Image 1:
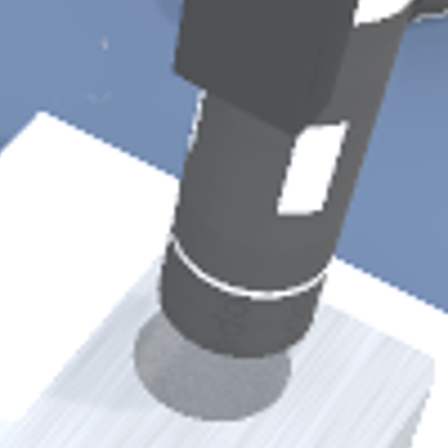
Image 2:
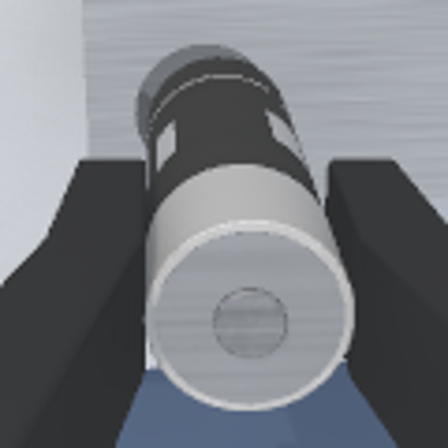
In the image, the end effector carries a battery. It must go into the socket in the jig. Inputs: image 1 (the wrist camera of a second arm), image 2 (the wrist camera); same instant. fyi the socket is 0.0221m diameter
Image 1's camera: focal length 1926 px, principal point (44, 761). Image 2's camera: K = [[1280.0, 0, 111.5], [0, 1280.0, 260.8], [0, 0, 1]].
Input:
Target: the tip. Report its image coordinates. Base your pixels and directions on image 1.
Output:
(235, 301)
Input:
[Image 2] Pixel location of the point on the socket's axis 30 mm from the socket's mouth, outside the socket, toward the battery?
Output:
(221, 173)
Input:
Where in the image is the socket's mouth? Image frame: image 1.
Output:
(212, 359)
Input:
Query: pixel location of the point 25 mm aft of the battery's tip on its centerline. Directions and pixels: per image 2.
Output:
(226, 177)
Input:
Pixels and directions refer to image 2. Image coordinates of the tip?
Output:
(217, 125)
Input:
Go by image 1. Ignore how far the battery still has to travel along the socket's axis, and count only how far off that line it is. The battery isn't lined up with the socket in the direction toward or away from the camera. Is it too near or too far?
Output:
Too near
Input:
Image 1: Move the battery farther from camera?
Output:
Yes
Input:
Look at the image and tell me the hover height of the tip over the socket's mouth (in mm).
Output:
14
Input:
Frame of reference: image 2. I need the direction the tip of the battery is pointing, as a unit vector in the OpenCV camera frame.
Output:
[0.03, -0.38, 0.93]
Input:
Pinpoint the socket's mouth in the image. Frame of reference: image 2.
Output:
(203, 111)
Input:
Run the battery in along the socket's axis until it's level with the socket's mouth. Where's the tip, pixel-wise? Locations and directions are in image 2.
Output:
(209, 99)
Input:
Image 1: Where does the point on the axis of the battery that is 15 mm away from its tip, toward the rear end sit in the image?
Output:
(258, 215)
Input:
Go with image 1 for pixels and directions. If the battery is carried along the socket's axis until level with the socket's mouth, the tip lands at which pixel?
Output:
(220, 369)
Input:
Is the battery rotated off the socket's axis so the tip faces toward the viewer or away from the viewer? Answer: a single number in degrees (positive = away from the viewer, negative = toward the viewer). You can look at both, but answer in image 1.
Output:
-2
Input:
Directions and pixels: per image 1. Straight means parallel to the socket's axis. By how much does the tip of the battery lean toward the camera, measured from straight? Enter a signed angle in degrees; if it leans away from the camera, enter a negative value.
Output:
2°
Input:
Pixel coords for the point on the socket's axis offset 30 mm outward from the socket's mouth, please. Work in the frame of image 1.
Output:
(245, 198)
